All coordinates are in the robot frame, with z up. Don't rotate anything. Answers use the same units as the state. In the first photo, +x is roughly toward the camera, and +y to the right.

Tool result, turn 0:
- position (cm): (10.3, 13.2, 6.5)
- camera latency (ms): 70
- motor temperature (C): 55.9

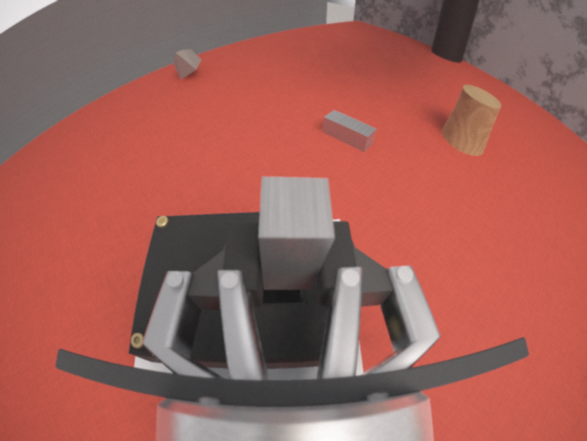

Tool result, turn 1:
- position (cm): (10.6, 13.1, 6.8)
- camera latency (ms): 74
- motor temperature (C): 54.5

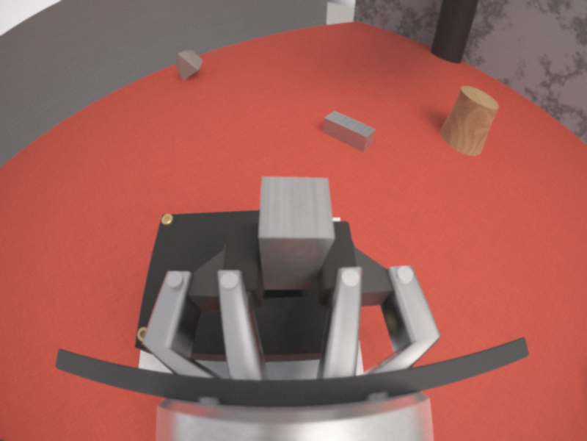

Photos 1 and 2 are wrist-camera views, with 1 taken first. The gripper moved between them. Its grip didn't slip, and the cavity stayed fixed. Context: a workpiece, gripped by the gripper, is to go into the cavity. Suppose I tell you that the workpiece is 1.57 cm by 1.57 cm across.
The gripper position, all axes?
(10.6, 13.1, 6.8)
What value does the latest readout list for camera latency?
74 ms
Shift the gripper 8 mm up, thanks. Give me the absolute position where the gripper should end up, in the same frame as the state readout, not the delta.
(10.6, 13.1, 7.6)
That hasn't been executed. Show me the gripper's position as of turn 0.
(10.3, 13.2, 6.5)
